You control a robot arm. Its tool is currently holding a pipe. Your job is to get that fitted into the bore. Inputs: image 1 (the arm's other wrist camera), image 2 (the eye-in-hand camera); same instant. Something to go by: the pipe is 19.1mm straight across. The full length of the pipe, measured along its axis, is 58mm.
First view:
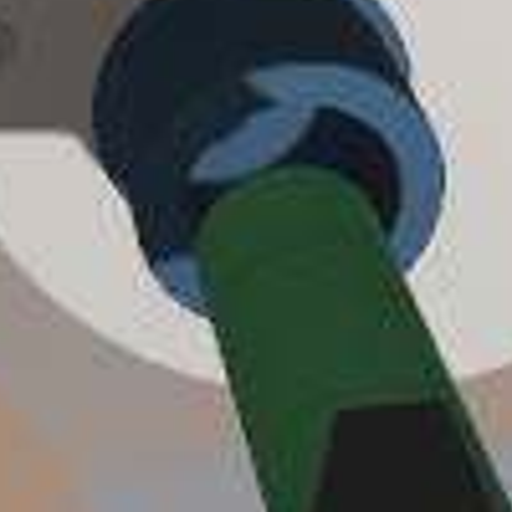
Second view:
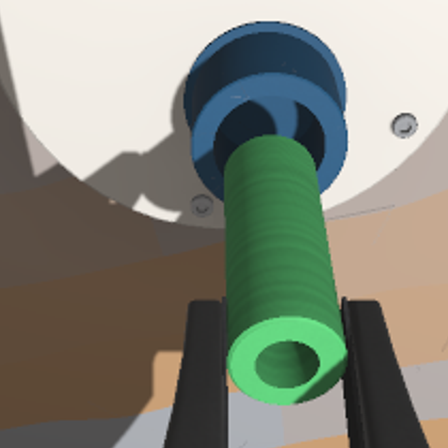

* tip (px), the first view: (287, 248)
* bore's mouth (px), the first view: (293, 205)
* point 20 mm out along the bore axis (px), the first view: (335, 312)
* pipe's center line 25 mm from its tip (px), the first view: (343, 397)
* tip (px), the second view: (269, 176)
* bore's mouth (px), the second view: (269, 148)
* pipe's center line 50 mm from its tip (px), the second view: (284, 333)
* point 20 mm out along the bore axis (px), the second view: (274, 199)
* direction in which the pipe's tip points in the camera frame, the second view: [0.00, -0.66, 0.75]
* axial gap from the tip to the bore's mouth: 7.8 mm
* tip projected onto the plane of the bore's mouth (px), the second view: (268, 157)
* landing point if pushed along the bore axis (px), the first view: (272, 208)
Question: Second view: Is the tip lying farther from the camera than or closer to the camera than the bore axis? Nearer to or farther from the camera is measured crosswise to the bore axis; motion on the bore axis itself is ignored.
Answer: farther
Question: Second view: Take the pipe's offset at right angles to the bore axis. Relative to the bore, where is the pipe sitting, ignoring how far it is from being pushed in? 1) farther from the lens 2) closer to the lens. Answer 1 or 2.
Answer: 1
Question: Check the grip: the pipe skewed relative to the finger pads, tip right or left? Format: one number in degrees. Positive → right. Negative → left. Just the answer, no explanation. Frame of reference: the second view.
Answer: 0
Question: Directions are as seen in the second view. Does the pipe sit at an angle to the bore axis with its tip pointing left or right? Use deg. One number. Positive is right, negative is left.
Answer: 0
